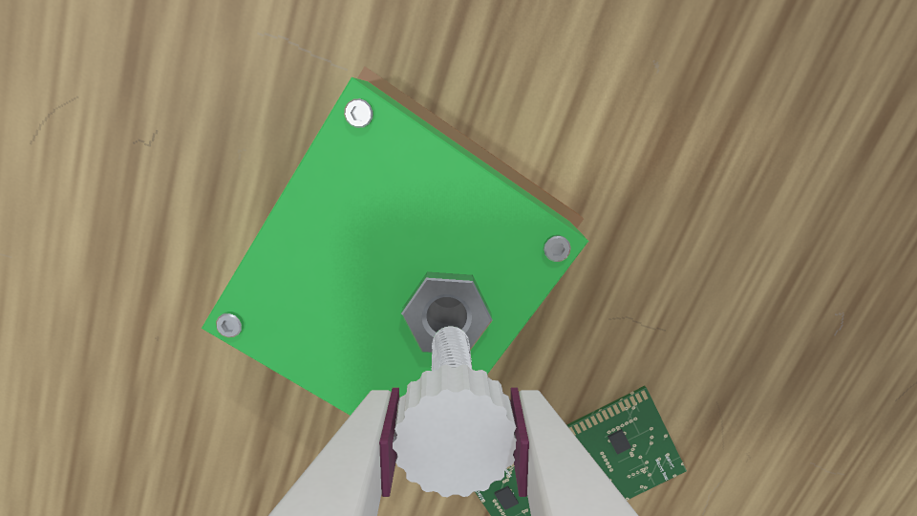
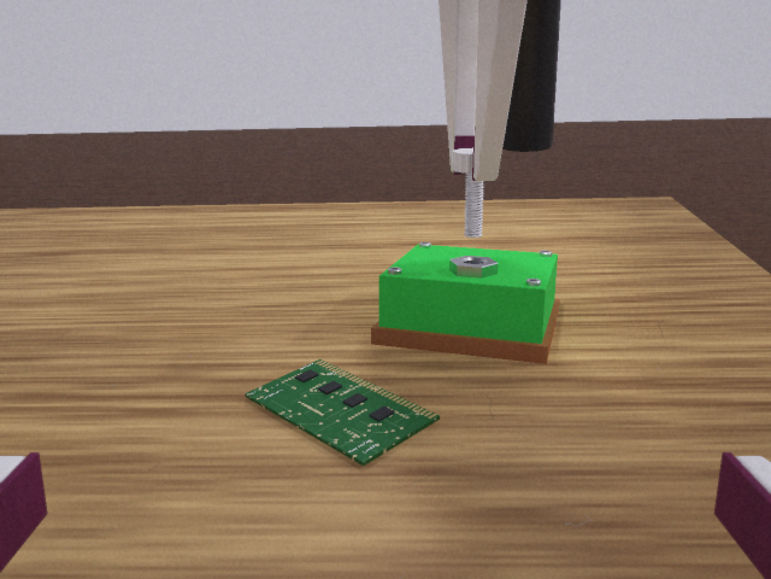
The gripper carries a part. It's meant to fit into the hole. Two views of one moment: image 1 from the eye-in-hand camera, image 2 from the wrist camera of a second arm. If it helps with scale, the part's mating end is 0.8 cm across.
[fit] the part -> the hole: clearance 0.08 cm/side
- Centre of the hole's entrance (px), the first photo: (446, 317)
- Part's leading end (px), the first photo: (450, 342)
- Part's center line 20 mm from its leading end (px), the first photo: (452, 390)
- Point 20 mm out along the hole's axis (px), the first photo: (444, 354)
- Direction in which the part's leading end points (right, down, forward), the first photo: [-0.04, -0.29, 0.96]
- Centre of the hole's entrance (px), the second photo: (473, 260)
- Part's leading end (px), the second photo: (473, 235)
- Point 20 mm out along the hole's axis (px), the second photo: (475, 215)
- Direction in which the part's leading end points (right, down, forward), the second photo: [0.01, 0.95, 0.32]
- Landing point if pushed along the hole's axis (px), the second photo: (472, 261)
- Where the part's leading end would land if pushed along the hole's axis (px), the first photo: (451, 322)

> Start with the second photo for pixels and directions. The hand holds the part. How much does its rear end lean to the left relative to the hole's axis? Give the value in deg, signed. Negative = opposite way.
+0.6

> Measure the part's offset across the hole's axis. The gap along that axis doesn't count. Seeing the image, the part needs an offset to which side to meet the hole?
The right

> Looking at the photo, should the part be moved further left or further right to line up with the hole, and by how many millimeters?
Further right, 0.7 mm

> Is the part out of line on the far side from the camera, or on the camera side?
On the camera side, 1.4 mm.

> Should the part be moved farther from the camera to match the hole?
Yes

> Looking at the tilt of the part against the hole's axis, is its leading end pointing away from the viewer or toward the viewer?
Away

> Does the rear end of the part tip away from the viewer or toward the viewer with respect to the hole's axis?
Toward
